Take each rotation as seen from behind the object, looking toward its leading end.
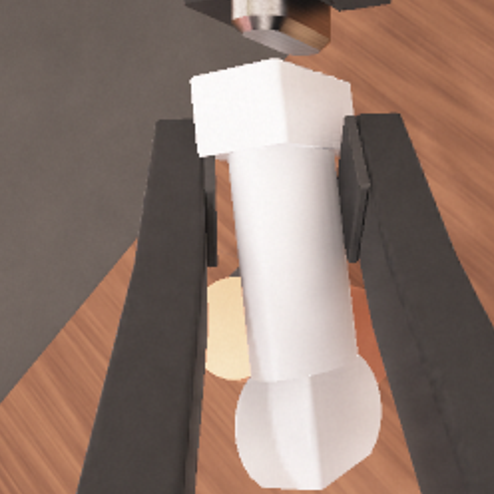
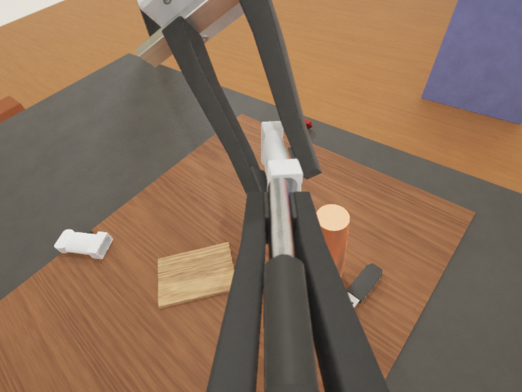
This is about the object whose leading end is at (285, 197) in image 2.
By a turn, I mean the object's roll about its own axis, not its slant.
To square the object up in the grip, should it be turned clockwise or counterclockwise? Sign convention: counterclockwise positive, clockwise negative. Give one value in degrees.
-31.1
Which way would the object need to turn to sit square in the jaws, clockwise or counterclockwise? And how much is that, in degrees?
Clockwise, 31.1°
